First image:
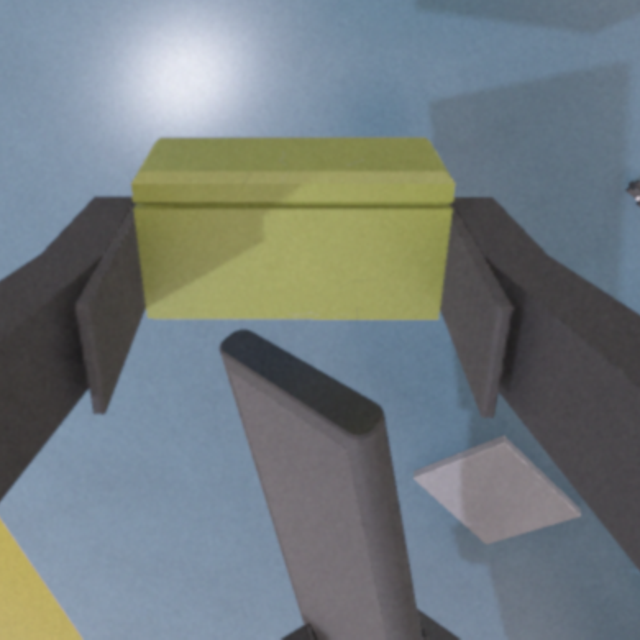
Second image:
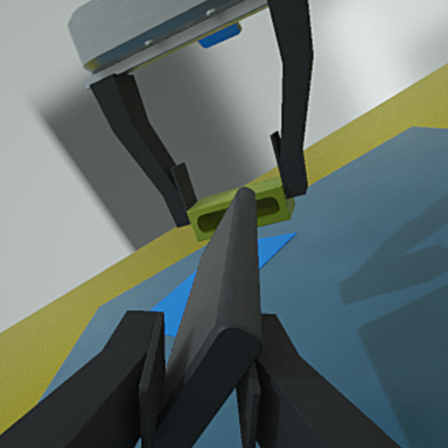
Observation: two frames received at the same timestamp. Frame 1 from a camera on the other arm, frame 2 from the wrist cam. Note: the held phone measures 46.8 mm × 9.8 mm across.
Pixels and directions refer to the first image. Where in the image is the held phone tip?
x=292, y=375

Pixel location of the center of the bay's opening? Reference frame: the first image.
x=292, y=289

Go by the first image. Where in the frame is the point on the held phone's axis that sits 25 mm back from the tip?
x=311, y=452

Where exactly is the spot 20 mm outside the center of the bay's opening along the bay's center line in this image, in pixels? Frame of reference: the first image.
x=292, y=363

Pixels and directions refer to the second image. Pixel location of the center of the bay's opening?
x=236, y=215

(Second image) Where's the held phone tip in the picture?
x=227, y=228

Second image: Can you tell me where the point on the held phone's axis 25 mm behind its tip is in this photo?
x=224, y=244

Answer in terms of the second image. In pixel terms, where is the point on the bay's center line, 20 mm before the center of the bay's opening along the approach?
x=228, y=227

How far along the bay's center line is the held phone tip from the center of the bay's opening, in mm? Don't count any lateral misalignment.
22.9 mm

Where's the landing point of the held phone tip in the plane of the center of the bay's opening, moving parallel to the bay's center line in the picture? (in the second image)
x=236, y=215

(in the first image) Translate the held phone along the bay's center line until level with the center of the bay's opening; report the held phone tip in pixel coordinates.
x=292, y=291

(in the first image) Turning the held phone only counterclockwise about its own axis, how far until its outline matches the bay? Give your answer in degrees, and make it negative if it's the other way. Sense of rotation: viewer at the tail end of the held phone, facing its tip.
-43.8

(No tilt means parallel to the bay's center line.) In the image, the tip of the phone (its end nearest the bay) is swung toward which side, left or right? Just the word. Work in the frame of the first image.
left

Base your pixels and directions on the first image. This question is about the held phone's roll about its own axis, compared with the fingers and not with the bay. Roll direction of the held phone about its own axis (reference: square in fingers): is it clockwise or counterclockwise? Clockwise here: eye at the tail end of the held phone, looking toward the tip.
Clockwise

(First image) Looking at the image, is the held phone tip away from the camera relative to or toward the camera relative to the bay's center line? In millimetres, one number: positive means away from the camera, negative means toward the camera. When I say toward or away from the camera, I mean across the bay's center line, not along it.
-0.4
